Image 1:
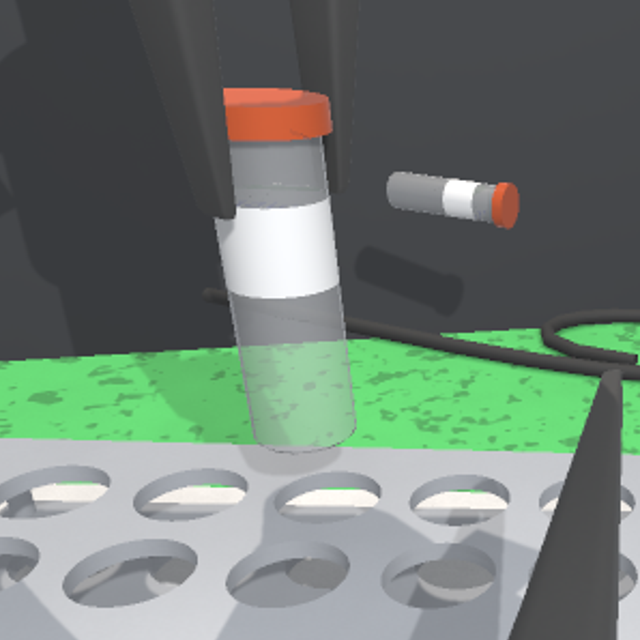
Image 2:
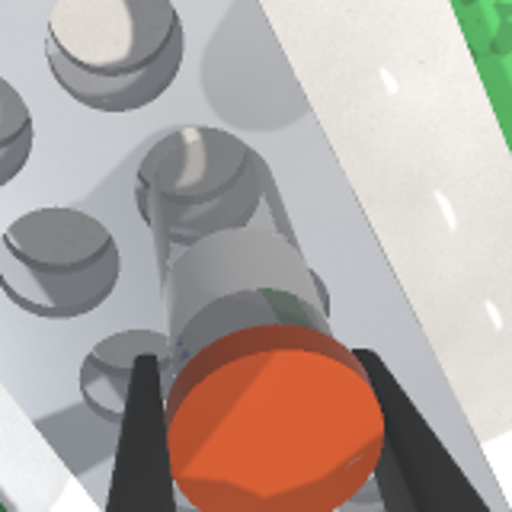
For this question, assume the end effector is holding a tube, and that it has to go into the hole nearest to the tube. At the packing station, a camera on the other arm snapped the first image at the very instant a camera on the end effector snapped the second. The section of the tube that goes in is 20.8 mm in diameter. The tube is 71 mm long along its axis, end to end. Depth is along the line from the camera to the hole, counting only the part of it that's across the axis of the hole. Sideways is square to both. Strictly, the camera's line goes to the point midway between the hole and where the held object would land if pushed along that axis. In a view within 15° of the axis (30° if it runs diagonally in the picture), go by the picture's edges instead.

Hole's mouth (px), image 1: (328, 496)
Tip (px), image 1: (306, 433)
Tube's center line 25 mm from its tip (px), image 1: (290, 326)
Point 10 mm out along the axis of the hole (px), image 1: (323, 457)
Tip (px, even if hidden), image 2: (211, 196)
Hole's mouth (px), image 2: (198, 188)
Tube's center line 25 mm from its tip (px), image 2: (229, 265)
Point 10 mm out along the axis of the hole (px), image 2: (204, 213)
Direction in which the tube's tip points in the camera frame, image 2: [-0.08, -0.56, 0.82]
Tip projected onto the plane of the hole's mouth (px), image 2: (203, 161)
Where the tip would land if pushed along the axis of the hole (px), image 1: (314, 489)

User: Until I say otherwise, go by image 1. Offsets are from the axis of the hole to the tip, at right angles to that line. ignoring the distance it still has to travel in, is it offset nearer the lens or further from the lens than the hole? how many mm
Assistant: further from the lens, 4.1 mm
